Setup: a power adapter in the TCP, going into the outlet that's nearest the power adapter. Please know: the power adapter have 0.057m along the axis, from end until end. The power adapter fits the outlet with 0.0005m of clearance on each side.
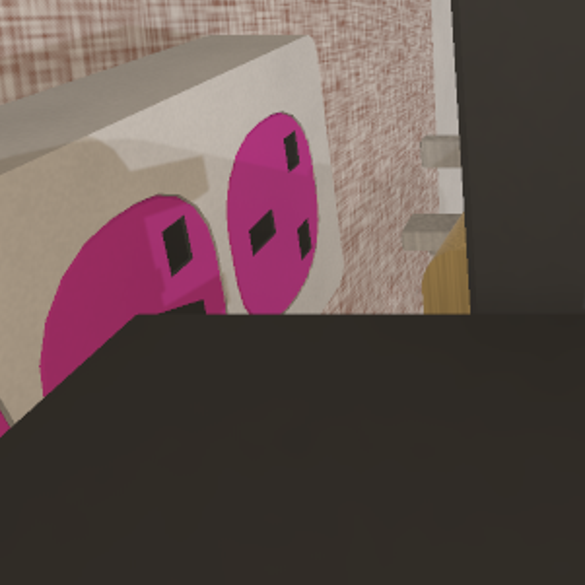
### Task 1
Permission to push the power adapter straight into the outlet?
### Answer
Yes. It's lined up and straight, so slide it straight in.
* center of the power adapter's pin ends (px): (415, 215)
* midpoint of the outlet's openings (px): (279, 215)
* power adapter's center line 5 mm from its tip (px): (438, 215)
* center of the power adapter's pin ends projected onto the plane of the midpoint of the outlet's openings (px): (279, 215)
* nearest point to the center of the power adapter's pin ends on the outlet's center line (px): (415, 215)
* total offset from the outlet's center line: 0.0 mm
